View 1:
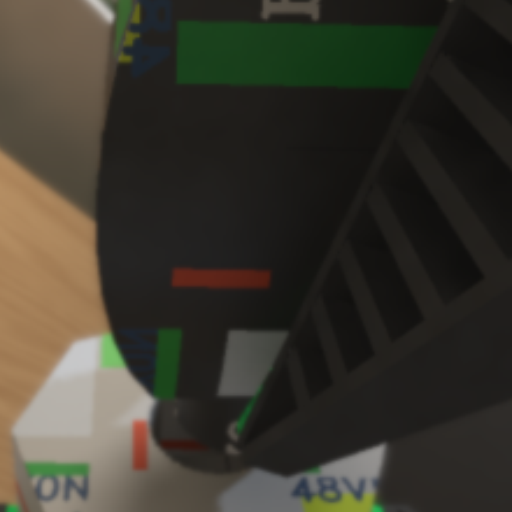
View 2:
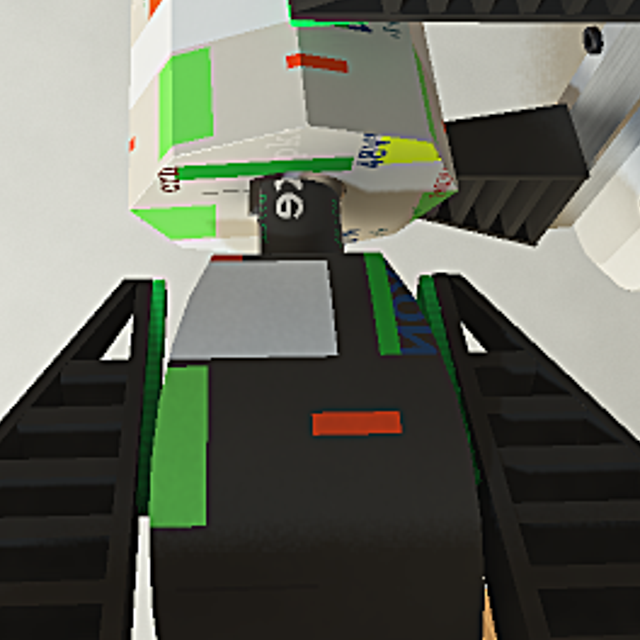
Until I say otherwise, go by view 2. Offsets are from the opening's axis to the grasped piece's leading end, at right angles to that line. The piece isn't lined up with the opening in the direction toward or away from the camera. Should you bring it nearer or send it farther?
Farther
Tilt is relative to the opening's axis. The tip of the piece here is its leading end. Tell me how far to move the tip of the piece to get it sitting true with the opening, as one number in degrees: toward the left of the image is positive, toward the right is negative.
3°
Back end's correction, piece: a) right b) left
a
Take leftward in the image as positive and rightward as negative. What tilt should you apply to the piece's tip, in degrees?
3°
